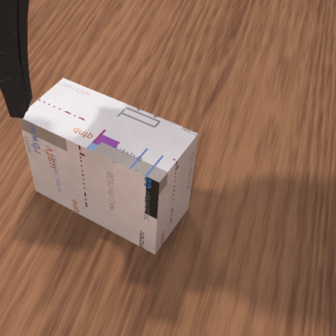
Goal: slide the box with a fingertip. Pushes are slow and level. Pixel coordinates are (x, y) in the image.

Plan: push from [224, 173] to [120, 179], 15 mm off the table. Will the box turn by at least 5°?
Yes.
